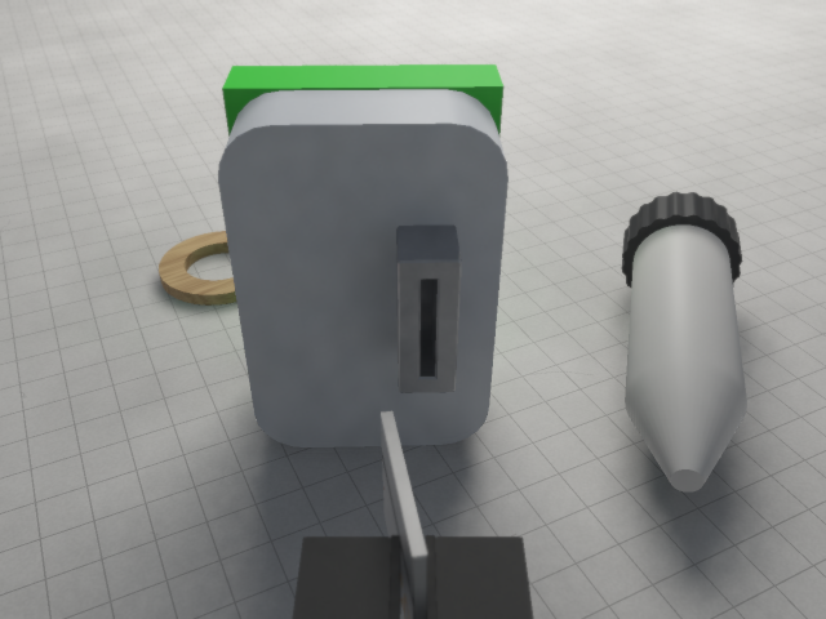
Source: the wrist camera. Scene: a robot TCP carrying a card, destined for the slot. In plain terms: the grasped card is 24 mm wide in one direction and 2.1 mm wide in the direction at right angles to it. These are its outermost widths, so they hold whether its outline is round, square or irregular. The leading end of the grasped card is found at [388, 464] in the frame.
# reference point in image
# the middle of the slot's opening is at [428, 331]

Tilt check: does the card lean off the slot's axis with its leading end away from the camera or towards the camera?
away

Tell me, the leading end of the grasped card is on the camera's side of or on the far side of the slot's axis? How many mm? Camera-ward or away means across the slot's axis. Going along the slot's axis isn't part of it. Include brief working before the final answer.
Leading end at [388, 464], slot at [428, 331]
Gap along the axis ≈ 30.7 mm
Pushed straight in, it lands at [386, 354]
Its miss has a component of 21.0 px away from the camera
Scale that way ≈ 3.77 px/mm
Offset = 21.0 / 3.77 = 5.6 mm
So: far side, 5.6 mm

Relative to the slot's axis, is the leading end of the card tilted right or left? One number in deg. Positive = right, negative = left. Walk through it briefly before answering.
Leading end at [388, 464]
30 mm back along its center line: [418, 603]
If it were straight, that would be at [389, 616]
The difference has a component of 29.0 px right
At about 6.83 px/mm, that's 29.0 / 6.83 = 4.2 mm
Its rear end leans asin(4.2 / 30) = 8° that way, so its leading end points left
So: -8

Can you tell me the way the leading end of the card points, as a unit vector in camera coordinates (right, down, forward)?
[-0.17, -0.51, 0.84]

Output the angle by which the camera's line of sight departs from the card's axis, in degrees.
43°

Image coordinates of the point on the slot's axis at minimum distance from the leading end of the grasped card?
[437, 439]

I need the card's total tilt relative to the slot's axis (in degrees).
9°
